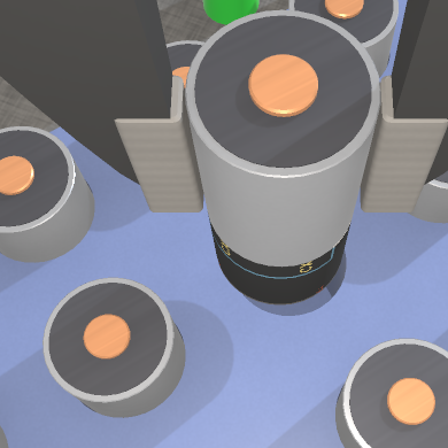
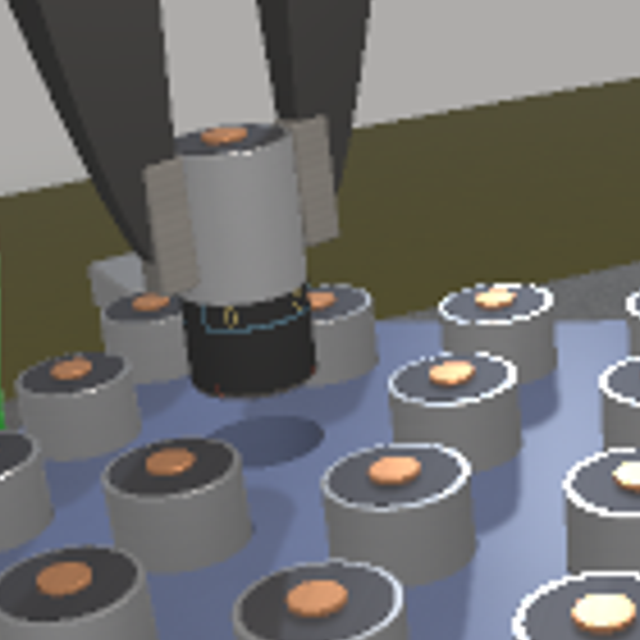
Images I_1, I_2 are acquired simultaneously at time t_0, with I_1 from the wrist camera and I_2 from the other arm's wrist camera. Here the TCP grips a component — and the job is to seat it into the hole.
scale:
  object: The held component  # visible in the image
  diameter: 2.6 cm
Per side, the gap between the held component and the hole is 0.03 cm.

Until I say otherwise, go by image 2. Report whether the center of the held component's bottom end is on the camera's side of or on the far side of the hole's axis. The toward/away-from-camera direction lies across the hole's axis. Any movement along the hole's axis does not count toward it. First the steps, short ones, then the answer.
Image 2: tip at x=254, y=375, hole at x=262, y=441
Image 1: tip at x=279, y=245, hole at x=288, y=261
Let g be the gap along the axis, d the offset away from image 2's camera, and s the offset to the right in image 2
s ≈ 0.4 mm
In image 2 it looks 13.5 mm out along the axis: 0.91 g + 0.41 d = 13.5
In image 1 it looks 3.2 mm out along the axis: 0.41 g + 0.77 d - 0.49 s = 3.2
Solving: g = 16.9 mm, d = -4.6 mm
=> Camera's side
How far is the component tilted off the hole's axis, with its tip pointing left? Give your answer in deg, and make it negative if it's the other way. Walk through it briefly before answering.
Tip at x=254, y=375
50 mm back along its center line: x=224, y=138
If it were straight, that would be at x=219, y=139
The difference has a component of 5.4 px right
At about 5.13 px/mm, that's 5.4 / 5.13 = 1.1 mm
Its back end leans asin(1.1 / 50) = 1° that way, so its tip points left
=> 1
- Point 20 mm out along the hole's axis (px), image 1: x=289, y=221
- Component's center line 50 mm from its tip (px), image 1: x=283, y=88
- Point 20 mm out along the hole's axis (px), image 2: x=249, y=353
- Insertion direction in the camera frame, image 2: [0.13, 0.94, 0.30]
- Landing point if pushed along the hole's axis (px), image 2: x=265, y=449
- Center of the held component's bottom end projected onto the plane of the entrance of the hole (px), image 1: x=279, y=277
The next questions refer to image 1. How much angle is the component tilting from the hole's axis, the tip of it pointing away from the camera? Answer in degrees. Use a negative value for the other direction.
1
